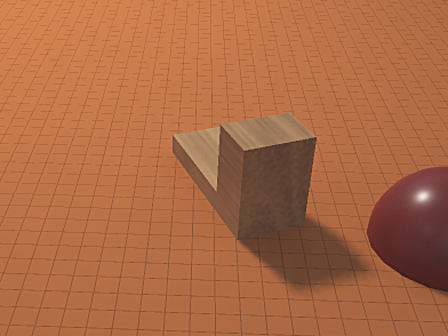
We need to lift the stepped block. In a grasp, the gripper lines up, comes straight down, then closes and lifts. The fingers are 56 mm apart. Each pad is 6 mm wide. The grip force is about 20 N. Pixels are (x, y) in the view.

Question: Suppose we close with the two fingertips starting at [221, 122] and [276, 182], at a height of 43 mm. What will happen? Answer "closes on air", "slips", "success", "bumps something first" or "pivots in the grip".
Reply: success
